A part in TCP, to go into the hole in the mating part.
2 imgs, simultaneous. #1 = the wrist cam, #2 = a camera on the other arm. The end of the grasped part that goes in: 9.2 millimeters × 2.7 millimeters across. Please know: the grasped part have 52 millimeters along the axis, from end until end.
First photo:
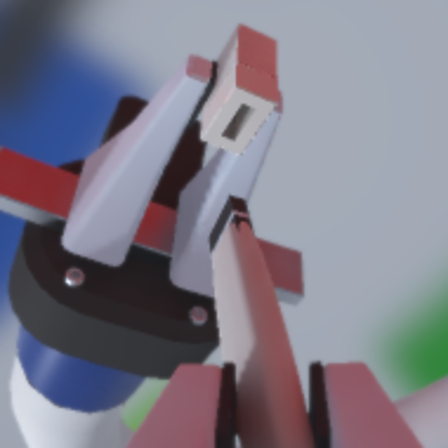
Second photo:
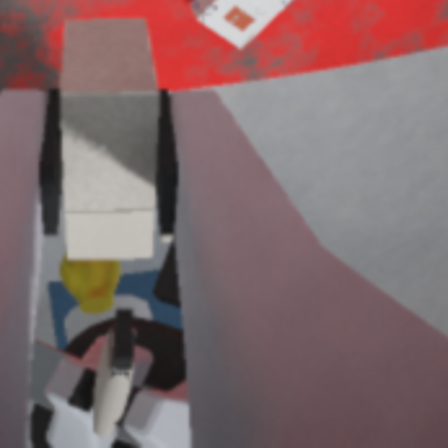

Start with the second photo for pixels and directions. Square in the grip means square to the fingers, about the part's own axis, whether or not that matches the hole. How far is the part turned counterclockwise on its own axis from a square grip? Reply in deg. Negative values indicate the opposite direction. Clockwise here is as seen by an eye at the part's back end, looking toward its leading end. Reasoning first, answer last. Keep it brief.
Across its leading end, its midline runs from [116, 332] to [133, 333]
Square in the fingers, that would run from [117, 329] to [132, 336]
So it's rolled about 26° clockwise
=> -26

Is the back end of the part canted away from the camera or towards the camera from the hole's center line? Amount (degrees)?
away, 15 degrees

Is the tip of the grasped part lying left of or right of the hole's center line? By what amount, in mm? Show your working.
Leading end at [124, 333], hole at [107, 215]
Gap along the axis ≈ 29.1 mm
Pushed straight in, it lands at [127, 199]
Its miss has a component of 19.9 px right
Scale that way ≈ 8.07 px/mm
Offset = 19.9 / 8.07 = 2.5 mm
=> right, 2.5 mm

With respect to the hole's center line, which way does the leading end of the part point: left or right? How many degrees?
right, 4 degrees

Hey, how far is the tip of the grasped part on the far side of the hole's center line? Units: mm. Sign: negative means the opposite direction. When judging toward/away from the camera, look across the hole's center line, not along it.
+3.0

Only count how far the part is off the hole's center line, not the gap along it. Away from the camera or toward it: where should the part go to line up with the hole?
Toward it

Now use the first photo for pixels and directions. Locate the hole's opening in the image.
[238, 122]

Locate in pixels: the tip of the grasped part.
[226, 217]

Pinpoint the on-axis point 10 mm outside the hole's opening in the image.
[236, 156]

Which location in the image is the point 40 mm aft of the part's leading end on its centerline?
[270, 418]

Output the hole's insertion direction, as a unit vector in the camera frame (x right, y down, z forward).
[0.01, -0.63, 0.78]

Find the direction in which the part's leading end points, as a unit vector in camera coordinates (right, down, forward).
[-0.17, -0.45, 0.88]

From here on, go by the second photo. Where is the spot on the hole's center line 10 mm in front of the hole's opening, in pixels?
[107, 267]

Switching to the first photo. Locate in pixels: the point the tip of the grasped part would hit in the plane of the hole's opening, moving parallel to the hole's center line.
[233, 107]

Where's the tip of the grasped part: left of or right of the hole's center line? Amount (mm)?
left, 1.2 mm

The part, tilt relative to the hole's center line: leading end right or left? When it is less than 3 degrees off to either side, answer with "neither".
left

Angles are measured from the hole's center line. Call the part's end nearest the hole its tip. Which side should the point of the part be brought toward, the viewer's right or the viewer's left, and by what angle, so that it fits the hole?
The viewer's right, 9°
